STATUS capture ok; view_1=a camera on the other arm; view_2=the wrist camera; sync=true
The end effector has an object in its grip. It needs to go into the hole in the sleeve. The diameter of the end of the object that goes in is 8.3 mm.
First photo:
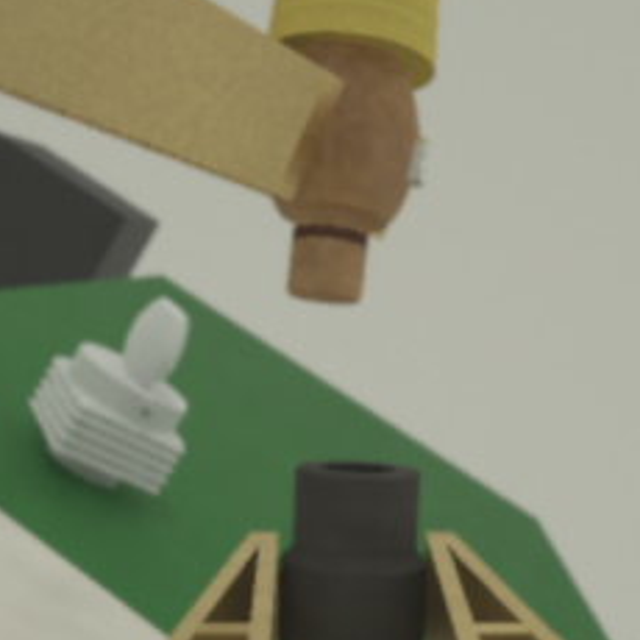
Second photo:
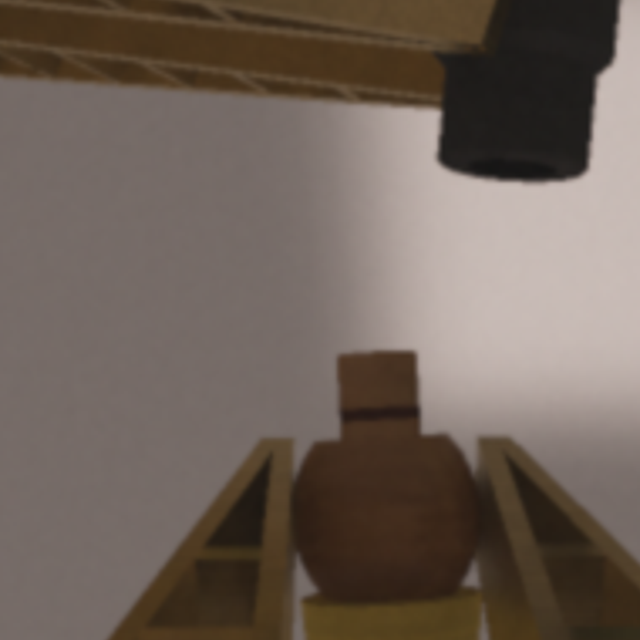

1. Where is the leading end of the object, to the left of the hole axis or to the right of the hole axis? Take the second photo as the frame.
left
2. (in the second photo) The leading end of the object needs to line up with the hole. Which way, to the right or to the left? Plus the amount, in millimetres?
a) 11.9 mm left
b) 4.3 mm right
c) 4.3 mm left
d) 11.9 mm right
d
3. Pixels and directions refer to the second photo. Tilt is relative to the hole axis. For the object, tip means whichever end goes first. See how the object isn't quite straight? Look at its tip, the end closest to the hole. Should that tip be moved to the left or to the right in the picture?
Right
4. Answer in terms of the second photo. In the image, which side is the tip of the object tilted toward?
Left
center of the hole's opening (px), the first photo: (358, 467)
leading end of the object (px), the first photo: (323, 297)
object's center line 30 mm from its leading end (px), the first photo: (355, 17)
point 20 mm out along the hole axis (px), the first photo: (366, 299)
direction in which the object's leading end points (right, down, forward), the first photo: [-0.11, 0.99, 0.07]
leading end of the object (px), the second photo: (376, 352)
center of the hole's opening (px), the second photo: (511, 168)
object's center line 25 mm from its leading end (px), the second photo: (390, 596)
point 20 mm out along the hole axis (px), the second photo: (492, 365)
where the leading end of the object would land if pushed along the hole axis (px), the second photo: (394, 159)
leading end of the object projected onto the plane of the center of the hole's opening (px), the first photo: (316, 477)
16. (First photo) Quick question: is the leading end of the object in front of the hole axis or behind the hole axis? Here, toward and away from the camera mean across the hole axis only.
in front
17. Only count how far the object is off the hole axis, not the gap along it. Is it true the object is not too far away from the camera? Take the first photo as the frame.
Yes
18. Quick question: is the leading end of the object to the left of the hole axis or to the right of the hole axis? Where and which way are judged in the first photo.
left
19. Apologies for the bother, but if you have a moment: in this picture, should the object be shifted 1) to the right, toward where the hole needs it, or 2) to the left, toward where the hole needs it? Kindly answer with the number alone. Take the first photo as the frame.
1
